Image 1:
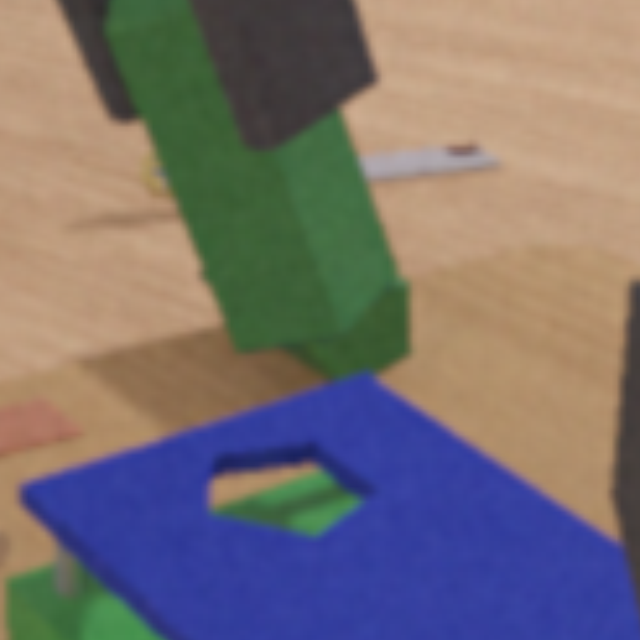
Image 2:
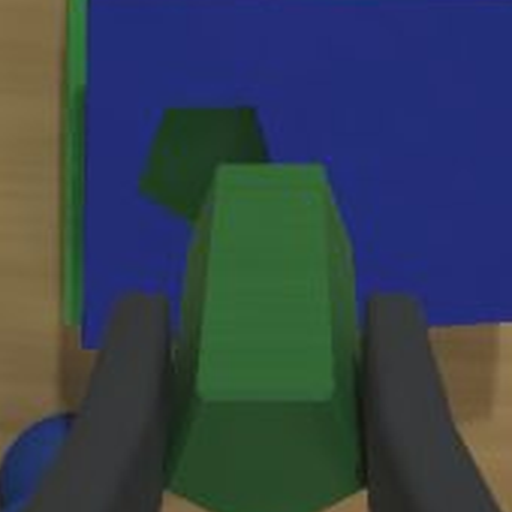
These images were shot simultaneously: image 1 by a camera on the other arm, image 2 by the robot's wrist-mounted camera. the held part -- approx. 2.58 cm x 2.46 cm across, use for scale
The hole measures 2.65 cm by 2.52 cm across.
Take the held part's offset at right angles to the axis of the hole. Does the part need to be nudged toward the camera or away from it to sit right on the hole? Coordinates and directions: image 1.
Away from it

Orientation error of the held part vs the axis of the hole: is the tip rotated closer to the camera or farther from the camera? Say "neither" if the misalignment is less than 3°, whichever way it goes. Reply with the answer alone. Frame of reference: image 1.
neither
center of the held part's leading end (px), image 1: (310, 307)
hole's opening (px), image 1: (286, 486)
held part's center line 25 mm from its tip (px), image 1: (250, 152)
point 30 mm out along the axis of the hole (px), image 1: (294, 307)
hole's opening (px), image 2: (208, 167)
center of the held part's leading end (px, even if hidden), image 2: (270, 220)
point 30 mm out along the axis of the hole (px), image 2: (239, 214)
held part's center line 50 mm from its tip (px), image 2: (265, 460)
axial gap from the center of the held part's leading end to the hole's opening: 32 mm
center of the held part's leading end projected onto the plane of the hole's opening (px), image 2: (233, 169)
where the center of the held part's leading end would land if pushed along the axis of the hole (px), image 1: (300, 501)
